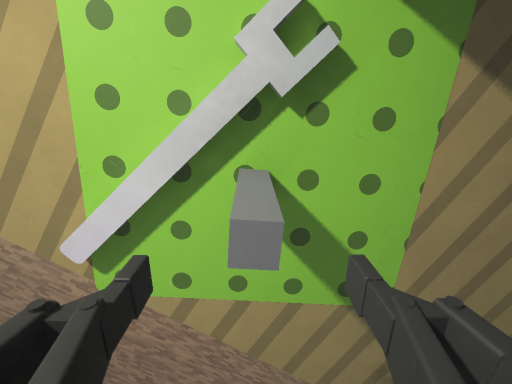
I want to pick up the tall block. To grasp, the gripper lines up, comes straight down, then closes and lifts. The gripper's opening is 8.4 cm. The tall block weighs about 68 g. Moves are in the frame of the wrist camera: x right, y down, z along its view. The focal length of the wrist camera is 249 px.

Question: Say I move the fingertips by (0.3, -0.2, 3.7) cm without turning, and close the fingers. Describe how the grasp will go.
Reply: It's held firmly, and lifts cleanly.

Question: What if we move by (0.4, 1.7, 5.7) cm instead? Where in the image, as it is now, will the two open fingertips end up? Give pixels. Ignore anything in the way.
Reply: (193, 270) and (321, 269)

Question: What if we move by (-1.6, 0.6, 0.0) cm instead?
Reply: (113, 286) and (308, 285)

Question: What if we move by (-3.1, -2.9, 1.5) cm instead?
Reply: (100, 203) and (272, 203)

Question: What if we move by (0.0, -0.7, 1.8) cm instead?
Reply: (166, 248) and (333, 247)

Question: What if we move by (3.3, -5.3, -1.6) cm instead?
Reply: (224, 142) and (449, 144)

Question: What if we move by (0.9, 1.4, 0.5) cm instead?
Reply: (175, 301) and (360, 300)
